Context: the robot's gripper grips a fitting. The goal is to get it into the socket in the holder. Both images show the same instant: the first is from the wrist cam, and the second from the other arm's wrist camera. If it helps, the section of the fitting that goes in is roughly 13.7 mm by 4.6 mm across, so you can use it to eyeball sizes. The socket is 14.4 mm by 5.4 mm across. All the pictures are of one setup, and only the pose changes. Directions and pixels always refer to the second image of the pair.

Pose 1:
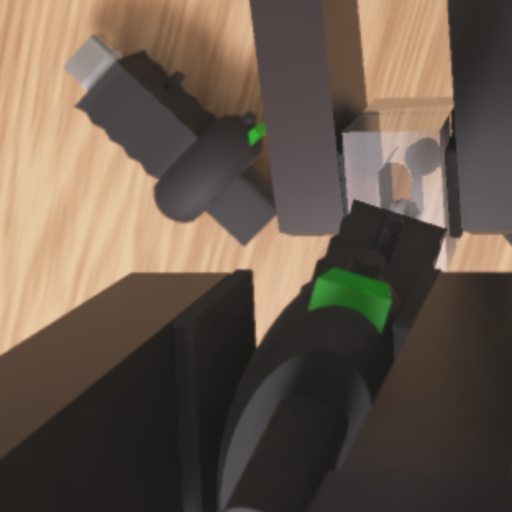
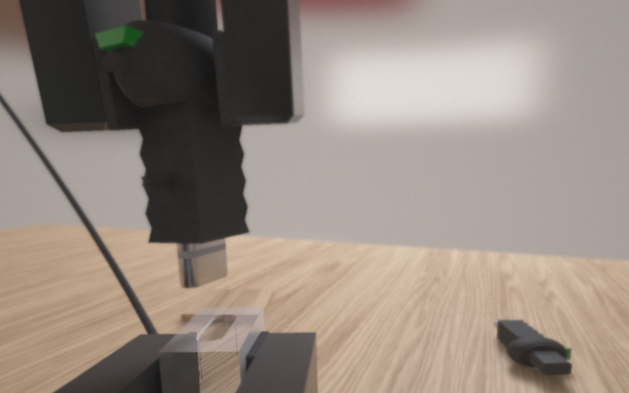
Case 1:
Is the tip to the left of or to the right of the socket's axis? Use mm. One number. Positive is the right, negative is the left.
-2

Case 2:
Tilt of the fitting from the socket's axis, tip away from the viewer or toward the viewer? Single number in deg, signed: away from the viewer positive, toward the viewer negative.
-3
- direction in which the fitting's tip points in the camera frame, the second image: [0.05, 0.99, 0.12]

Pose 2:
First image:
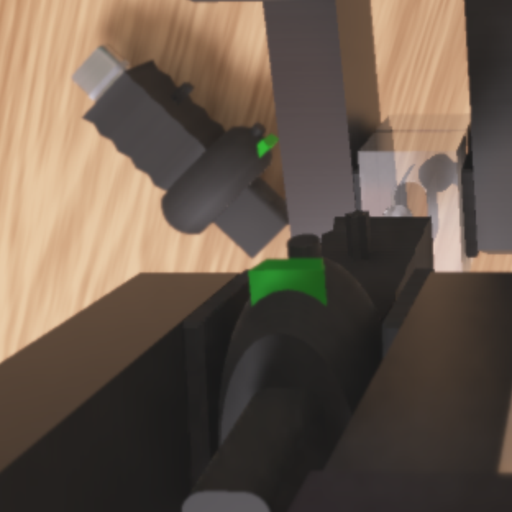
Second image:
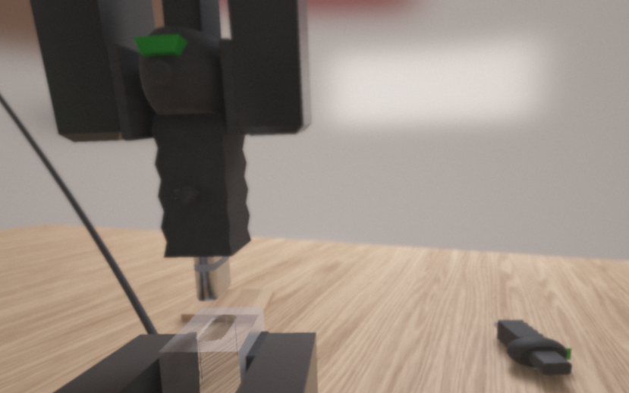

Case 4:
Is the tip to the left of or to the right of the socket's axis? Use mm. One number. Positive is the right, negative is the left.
0

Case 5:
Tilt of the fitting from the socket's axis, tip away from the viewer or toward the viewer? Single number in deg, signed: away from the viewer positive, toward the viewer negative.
0
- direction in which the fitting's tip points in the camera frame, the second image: [0.03, 0.99, 0.16]

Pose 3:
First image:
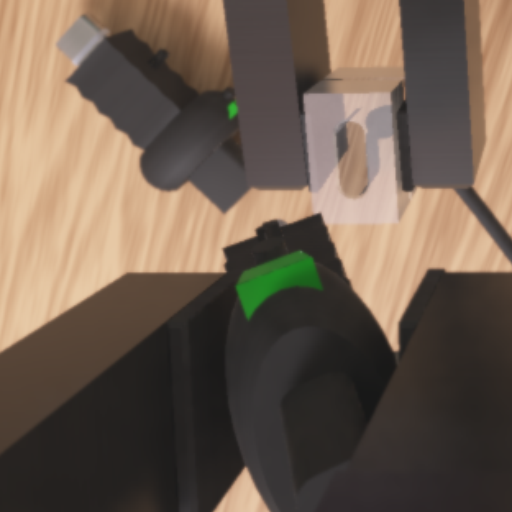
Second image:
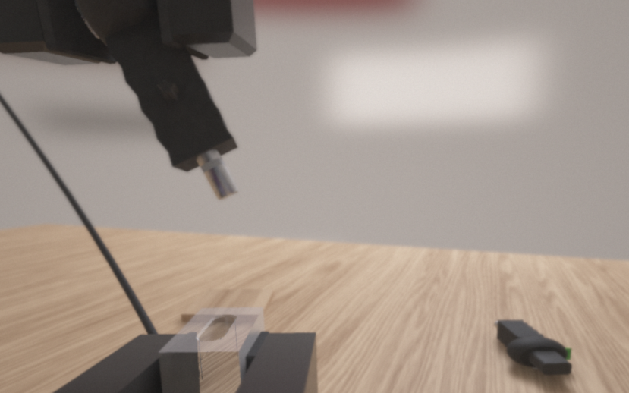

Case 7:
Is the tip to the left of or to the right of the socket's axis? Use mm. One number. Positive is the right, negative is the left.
5
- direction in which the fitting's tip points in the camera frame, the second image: [0.44, 0.88, 0.14]
